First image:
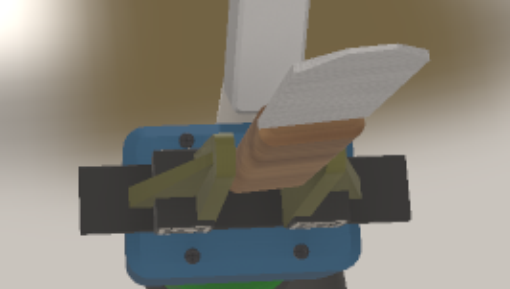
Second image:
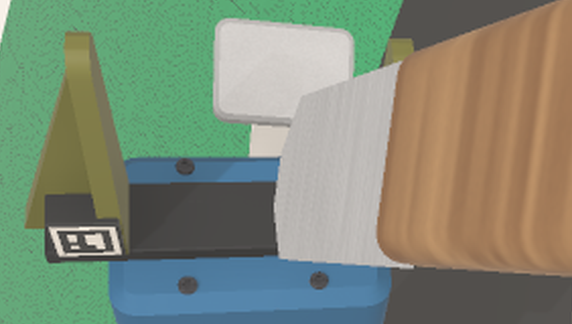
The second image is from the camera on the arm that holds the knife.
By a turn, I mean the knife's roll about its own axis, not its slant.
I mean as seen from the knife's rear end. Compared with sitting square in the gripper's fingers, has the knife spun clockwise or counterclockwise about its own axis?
Clockwise
